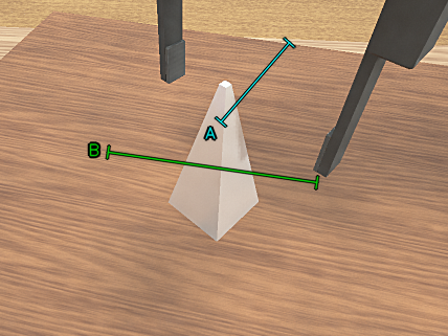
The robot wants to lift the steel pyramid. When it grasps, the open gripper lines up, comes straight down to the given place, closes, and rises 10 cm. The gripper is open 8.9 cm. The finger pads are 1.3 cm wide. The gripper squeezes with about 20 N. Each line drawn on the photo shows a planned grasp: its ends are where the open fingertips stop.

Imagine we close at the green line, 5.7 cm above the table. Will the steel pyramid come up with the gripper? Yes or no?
No
